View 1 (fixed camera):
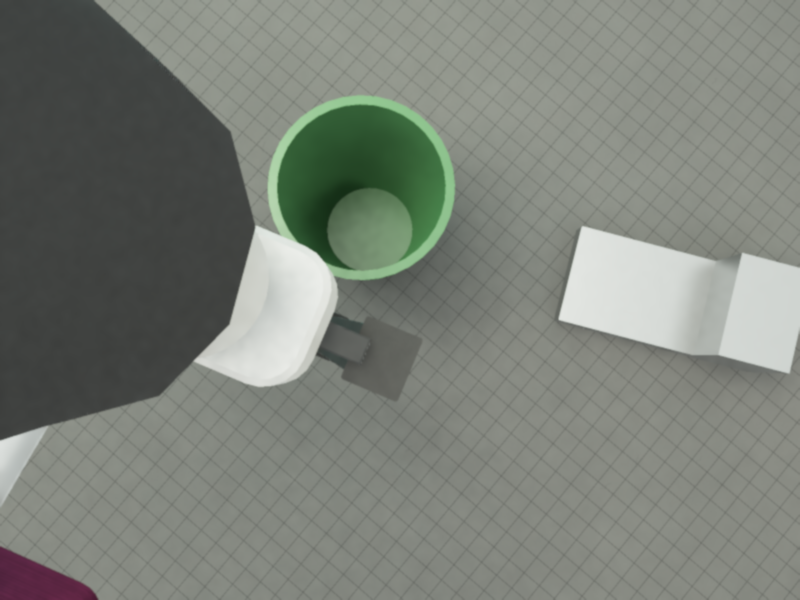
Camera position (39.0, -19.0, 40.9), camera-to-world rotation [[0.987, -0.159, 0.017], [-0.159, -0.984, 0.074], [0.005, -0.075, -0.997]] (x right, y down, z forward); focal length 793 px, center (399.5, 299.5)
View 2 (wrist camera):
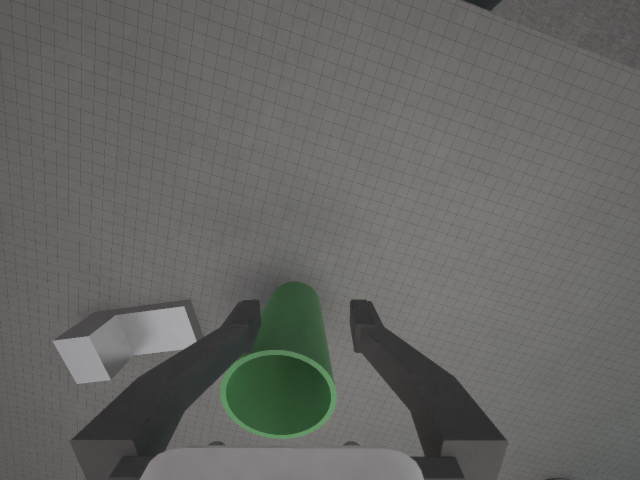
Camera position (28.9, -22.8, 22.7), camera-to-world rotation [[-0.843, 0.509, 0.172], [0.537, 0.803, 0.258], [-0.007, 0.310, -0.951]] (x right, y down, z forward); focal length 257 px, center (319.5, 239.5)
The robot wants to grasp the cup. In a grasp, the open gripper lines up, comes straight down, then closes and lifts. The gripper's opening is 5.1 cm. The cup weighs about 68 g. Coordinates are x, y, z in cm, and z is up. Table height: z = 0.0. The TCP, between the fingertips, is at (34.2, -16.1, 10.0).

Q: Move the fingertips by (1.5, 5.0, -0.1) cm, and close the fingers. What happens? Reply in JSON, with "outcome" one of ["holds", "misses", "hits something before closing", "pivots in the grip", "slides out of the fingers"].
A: {"outcome": "holds"}

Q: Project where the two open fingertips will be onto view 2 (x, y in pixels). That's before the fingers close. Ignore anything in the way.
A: (288, 379) and (368, 379)
